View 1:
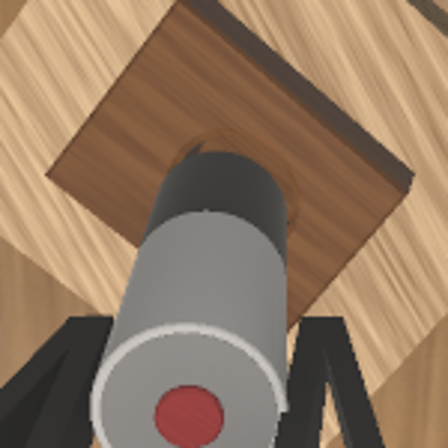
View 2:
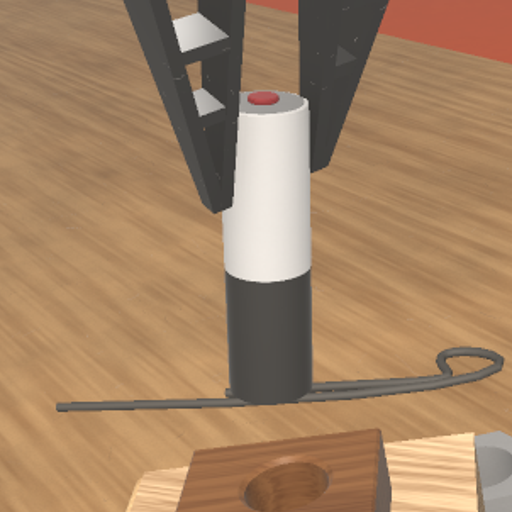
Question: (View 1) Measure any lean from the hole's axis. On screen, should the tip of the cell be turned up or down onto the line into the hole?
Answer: down
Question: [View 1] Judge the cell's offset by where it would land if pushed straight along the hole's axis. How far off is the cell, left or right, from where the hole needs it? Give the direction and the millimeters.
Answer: 3 mm right
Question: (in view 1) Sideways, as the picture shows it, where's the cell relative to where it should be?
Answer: Too far right
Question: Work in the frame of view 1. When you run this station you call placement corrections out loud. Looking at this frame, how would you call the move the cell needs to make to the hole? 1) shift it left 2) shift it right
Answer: 1
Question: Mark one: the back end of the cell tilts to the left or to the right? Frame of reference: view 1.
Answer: right
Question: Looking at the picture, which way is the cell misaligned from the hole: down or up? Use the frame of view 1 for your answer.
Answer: Up
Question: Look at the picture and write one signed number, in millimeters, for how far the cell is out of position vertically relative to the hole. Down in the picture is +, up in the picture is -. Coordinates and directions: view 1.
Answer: -2 mm
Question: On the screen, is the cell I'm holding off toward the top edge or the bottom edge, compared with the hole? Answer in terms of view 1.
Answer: top
